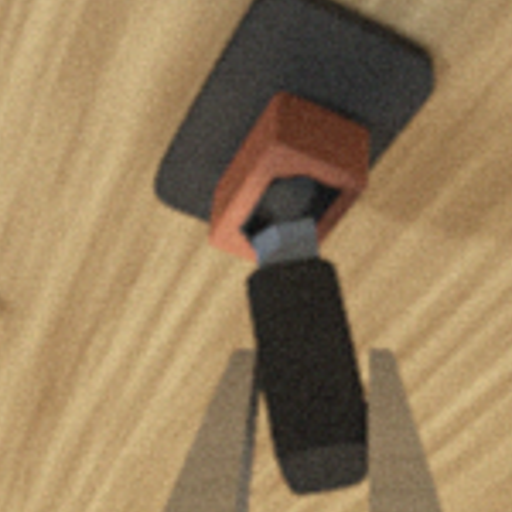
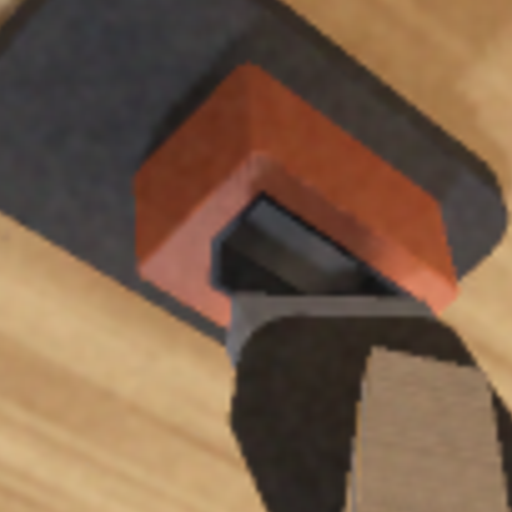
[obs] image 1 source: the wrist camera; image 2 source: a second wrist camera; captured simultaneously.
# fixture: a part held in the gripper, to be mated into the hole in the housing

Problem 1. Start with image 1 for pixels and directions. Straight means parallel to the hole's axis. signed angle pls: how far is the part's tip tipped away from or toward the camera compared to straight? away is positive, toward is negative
-7°

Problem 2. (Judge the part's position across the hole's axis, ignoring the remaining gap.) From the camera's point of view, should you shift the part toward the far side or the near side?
The near side

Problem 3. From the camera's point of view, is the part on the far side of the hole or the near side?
The far side

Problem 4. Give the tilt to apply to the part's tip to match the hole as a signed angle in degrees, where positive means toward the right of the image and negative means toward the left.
+12°

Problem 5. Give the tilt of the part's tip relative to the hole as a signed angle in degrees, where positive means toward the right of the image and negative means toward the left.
-12°

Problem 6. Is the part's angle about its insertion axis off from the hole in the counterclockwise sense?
Yes.

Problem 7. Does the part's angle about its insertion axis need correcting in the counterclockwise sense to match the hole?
No.
